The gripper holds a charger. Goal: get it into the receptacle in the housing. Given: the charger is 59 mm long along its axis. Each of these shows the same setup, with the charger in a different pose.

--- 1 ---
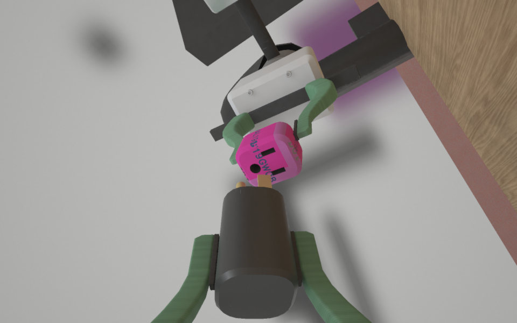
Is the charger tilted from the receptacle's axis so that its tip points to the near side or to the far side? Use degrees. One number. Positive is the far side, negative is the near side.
-2.8
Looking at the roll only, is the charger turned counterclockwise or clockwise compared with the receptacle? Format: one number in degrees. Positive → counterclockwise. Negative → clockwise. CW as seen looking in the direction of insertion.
-32.2
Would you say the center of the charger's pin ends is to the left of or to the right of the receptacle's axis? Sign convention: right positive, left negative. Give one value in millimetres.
-3.2
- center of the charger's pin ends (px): (252, 185)
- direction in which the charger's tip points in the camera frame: [-0.04, -0.55, 0.83]

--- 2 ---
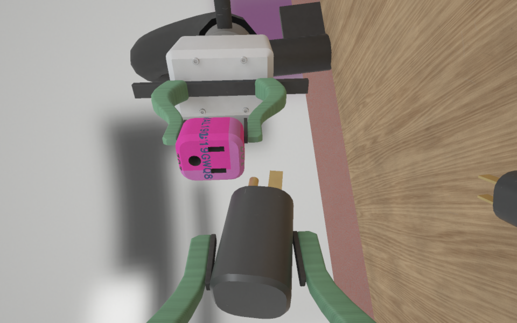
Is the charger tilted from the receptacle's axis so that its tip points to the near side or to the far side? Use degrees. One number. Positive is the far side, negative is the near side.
-6.2
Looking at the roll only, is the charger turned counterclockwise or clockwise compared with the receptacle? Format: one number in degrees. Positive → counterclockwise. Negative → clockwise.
0.0
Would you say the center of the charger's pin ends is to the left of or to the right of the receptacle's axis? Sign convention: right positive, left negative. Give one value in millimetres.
+29.4
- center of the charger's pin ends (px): (265, 180)
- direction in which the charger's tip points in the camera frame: [0.11, -0.63, 0.77]

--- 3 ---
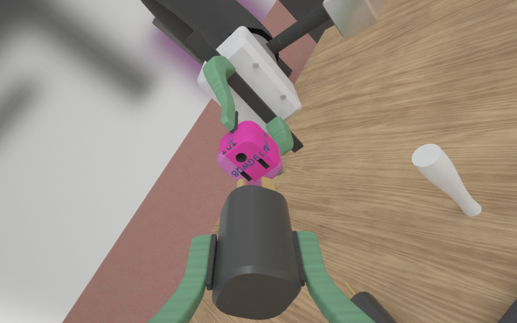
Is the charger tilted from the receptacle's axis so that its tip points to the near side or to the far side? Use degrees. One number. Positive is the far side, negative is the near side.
0.0
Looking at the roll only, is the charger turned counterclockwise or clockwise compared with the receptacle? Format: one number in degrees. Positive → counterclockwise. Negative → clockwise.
+26.7
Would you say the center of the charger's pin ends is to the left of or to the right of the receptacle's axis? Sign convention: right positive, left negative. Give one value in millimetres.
+2.0
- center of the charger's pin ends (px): (252, 185)
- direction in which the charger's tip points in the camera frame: [-0.04, -0.55, 0.83]

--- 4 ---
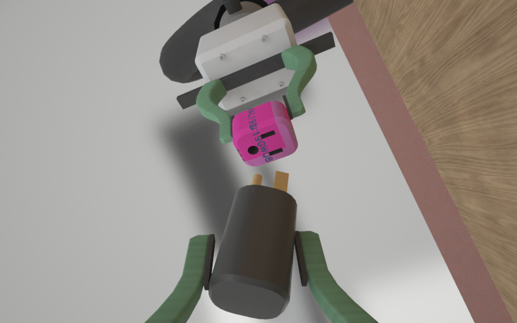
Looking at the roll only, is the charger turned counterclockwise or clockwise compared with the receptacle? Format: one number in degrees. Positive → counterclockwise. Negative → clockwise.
-30.3
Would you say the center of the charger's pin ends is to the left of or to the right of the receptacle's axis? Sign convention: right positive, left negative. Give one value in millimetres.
+0.8
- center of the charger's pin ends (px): (269, 179)
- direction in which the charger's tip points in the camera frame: [0.16, -0.65, 0.75]

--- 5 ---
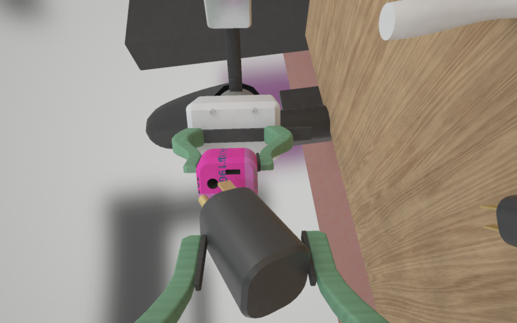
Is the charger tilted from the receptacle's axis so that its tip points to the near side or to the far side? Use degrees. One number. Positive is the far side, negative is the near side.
-1.7
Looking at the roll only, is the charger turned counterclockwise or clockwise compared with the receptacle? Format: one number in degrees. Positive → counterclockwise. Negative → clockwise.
-2.3
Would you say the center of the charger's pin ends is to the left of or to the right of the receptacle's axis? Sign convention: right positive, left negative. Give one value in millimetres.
-3.6
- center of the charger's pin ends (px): (213, 195)
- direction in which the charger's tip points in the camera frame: [-0.49, -0.41, 0.77]

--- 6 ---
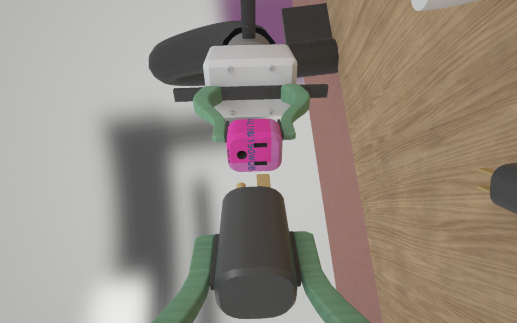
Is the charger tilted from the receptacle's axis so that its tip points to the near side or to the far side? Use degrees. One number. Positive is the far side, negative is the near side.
0.0
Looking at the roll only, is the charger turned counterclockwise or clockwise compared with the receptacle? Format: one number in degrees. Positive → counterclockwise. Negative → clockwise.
0.0
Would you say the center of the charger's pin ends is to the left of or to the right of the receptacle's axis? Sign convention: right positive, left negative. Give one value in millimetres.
0.0
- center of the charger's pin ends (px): (252, 185)
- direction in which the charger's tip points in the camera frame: [-0.04, -0.55, 0.83]
